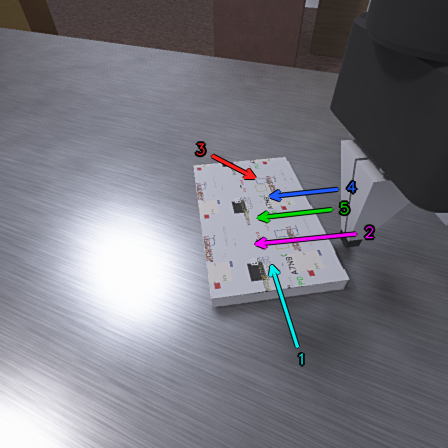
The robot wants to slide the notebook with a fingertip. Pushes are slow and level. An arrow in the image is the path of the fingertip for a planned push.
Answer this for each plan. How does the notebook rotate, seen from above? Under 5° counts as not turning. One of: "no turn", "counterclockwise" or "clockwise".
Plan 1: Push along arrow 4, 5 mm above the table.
counterclockwise
